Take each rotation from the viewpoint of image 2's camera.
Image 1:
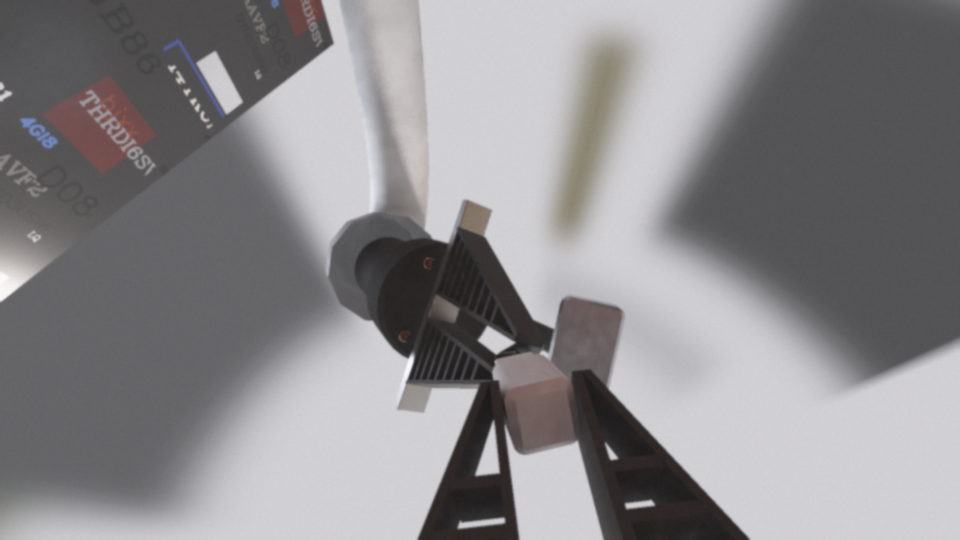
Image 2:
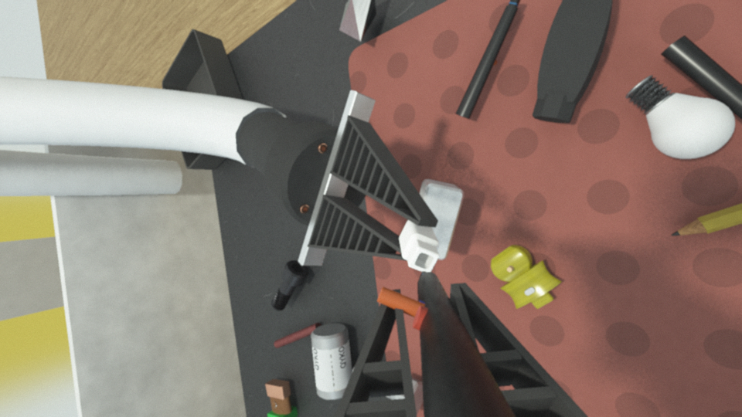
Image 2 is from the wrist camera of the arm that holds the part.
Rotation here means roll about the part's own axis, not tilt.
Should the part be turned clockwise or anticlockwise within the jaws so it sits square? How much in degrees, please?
28° anticlockwise

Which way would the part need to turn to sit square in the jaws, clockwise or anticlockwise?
Anticlockwise
